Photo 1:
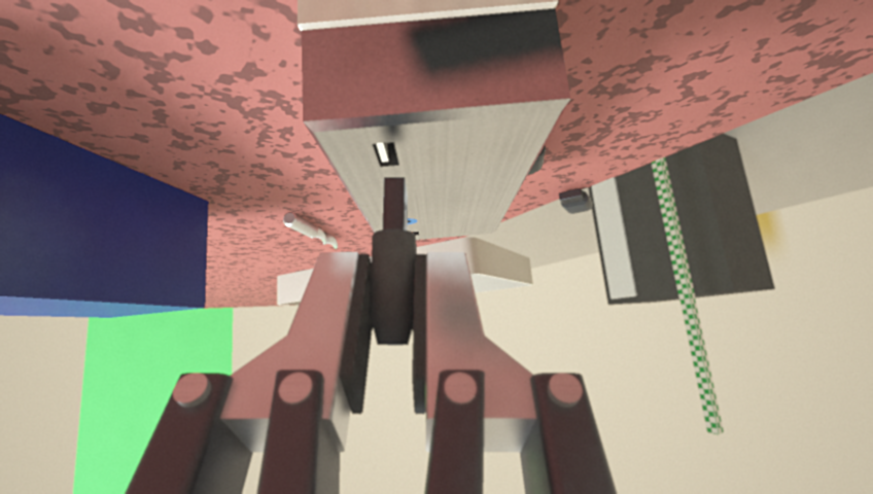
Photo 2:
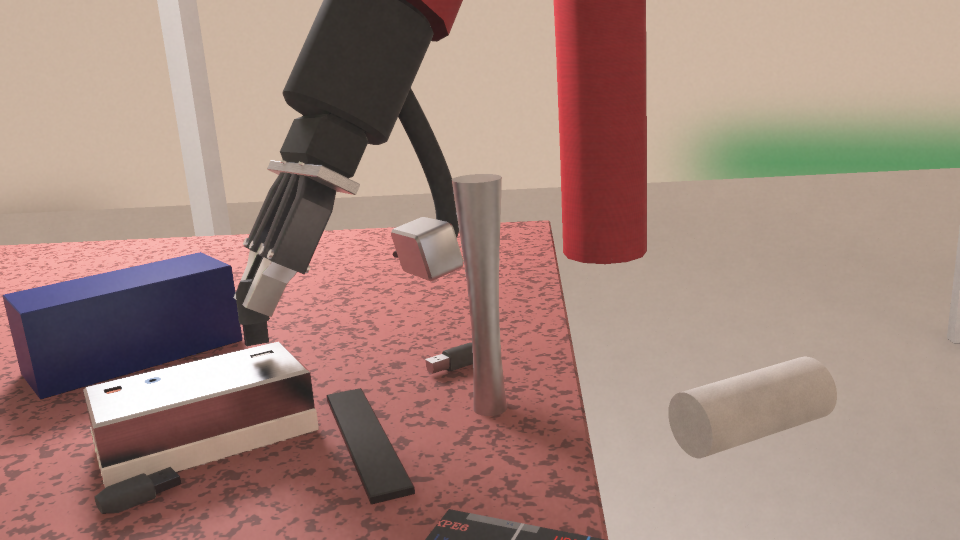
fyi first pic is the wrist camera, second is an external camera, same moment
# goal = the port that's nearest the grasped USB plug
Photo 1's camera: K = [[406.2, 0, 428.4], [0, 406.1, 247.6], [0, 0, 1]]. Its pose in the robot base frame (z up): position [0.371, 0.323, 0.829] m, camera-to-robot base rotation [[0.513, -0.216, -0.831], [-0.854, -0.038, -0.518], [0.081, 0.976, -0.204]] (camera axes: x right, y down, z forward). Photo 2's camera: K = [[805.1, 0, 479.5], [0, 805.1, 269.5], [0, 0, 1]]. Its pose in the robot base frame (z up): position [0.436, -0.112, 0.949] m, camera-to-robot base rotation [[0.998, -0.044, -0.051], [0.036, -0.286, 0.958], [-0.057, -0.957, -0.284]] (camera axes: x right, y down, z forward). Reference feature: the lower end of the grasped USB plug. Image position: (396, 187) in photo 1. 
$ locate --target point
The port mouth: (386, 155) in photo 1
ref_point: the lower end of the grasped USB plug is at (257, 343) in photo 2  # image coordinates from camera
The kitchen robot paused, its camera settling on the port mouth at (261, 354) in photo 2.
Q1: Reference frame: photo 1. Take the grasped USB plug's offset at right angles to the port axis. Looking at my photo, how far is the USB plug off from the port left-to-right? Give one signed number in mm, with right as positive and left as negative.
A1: +2 mm
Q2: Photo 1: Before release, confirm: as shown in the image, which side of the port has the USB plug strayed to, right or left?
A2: Right
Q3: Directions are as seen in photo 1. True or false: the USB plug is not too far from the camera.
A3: False
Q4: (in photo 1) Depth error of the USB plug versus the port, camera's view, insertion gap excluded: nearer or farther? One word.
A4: farther
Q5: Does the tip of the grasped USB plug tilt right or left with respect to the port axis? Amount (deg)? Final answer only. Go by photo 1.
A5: right, 5°
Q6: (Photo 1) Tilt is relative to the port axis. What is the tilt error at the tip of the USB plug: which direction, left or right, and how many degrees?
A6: Right, 5°
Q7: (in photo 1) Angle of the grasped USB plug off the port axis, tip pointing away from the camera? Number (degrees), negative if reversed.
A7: 2
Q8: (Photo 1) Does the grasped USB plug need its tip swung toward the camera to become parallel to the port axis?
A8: yes
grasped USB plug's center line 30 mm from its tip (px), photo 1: (393, 323)
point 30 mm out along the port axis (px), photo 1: (395, 289)
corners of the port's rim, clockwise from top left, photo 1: (371, 143), (394, 141), (399, 165), (379, 167)
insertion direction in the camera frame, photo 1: [-0.08, -0.98, 0.20]
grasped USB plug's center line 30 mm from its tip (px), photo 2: (250, 288)
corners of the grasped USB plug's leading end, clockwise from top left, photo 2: (244, 344), (267, 340), (269, 342), (246, 346)
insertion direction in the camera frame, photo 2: [0.06, 0.96, 0.28]
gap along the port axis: 7 mm
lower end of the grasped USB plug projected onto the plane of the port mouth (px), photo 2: (258, 355)
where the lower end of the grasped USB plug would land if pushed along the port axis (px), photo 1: (394, 158)
